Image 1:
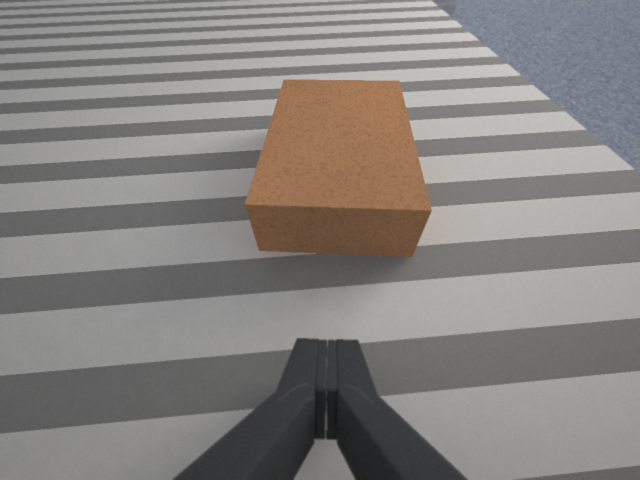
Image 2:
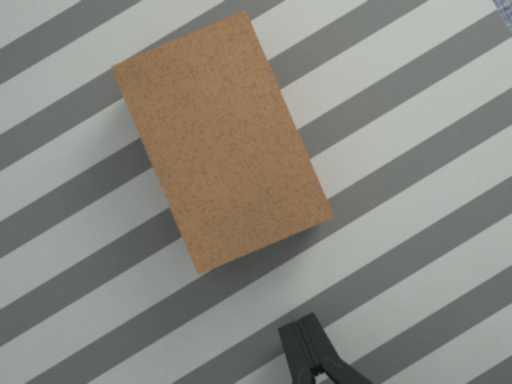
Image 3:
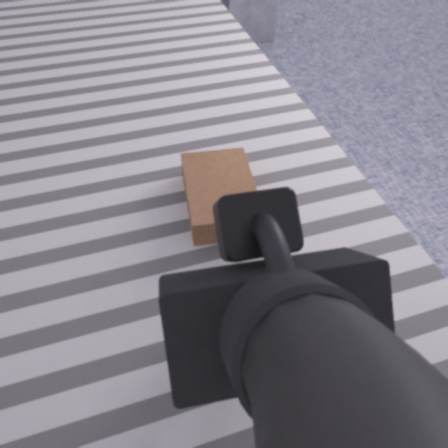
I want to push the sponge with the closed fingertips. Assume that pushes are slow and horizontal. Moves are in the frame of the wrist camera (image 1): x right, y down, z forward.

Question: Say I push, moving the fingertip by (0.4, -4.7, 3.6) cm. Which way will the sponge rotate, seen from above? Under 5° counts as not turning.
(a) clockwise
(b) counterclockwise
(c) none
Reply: c

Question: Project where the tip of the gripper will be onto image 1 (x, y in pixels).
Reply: (334, 216)

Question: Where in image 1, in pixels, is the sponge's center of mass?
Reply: (338, 154)

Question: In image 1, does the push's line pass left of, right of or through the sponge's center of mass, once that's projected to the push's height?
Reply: Through it
